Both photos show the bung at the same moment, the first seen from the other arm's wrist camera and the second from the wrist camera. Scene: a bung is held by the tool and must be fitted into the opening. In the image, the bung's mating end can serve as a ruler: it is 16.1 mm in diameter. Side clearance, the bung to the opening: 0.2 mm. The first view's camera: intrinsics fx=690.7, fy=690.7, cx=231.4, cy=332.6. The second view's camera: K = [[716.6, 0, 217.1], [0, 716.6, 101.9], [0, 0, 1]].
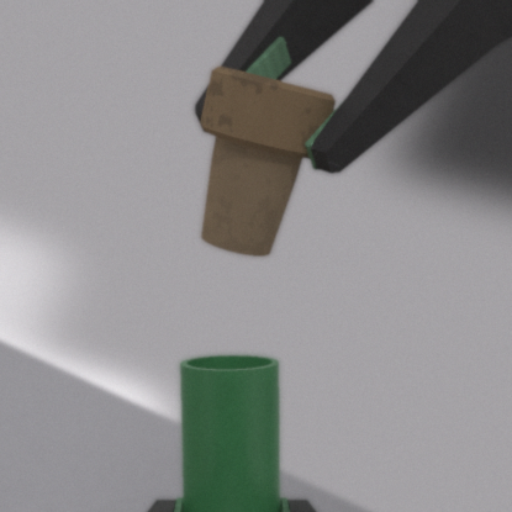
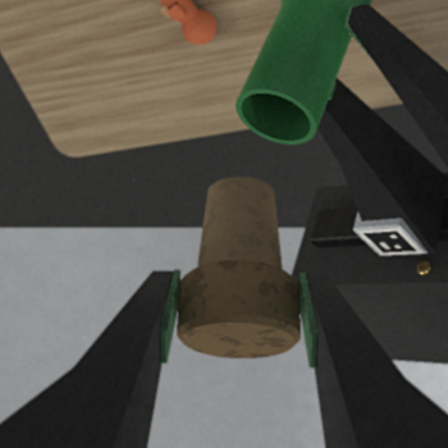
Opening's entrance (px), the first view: (229, 362)
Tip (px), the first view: (235, 244)
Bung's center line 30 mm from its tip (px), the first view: (275, 80)
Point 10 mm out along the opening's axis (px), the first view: (228, 309)
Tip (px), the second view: (241, 193)
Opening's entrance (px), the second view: (275, 117)
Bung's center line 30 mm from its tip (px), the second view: (238, 341)
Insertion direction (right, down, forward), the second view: [0.37, -0.75, 0.56]
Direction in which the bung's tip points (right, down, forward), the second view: [0.04, -0.81, 0.58]
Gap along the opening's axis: 22.2 mm
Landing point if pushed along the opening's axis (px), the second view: (276, 111)
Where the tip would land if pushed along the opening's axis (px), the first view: (237, 360)

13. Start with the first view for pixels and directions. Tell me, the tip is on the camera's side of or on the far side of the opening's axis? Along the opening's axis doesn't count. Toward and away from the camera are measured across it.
Far side

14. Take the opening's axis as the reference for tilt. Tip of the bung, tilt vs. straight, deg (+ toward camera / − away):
-14°

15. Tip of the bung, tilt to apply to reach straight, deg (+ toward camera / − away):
14°

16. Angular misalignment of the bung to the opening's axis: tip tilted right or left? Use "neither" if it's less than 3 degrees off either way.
Left
